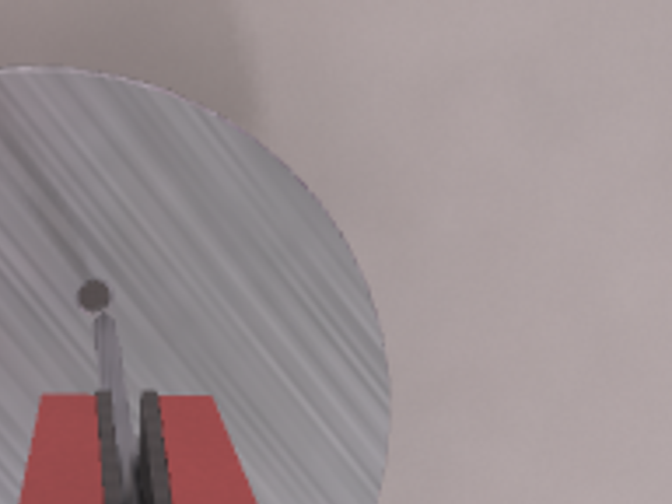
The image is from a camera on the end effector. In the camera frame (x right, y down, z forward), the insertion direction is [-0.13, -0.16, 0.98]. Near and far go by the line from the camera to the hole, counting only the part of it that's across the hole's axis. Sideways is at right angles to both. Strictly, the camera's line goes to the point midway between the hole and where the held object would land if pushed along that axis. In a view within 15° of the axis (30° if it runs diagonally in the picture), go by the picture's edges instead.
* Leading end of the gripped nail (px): (102, 313)
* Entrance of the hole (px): (95, 297)
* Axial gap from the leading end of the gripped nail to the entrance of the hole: 1 mm
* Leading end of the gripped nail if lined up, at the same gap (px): (97, 301)
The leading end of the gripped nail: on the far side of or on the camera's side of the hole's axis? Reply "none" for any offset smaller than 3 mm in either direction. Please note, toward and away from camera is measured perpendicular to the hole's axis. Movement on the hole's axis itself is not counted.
none
